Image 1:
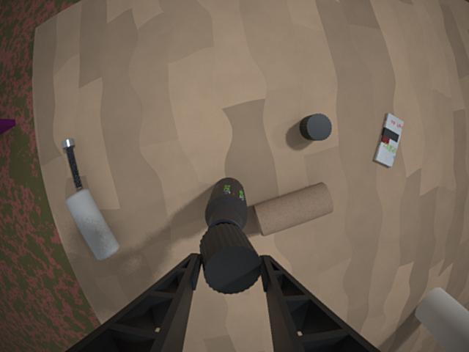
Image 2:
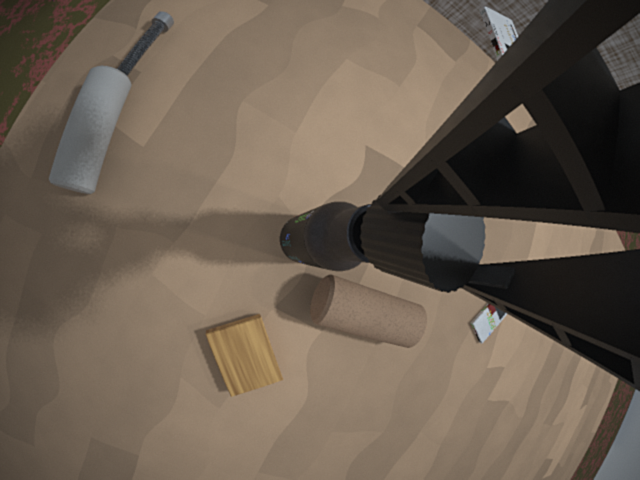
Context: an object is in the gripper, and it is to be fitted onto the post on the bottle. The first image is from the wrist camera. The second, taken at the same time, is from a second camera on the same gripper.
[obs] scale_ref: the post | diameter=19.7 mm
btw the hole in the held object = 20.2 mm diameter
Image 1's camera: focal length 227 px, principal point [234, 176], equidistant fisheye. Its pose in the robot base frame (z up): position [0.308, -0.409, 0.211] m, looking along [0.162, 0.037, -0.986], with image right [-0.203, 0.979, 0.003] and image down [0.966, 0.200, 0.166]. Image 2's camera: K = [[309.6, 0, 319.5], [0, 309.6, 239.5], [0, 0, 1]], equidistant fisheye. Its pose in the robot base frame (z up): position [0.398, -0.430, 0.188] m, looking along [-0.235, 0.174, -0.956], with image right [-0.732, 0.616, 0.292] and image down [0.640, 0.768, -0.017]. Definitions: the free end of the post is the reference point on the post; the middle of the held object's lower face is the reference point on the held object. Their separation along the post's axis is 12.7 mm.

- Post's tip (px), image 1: [224, 235]
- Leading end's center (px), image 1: [223, 245]
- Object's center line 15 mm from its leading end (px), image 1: [229, 261]
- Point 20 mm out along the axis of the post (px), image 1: [223, 253]
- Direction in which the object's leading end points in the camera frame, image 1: [-0.21, -0.17, 0.96]
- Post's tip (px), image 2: [375, 233]
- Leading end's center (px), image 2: [394, 231]
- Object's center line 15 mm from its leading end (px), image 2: [432, 238]
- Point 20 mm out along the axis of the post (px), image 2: [408, 230]
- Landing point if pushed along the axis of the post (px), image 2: [375, 233]
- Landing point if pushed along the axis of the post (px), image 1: [224, 235]
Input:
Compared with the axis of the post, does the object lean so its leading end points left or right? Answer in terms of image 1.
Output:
Left
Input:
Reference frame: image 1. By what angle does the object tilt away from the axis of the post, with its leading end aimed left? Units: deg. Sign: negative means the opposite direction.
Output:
12
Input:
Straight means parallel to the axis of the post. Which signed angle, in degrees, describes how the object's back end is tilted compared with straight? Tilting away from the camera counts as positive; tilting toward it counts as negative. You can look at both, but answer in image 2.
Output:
+9°
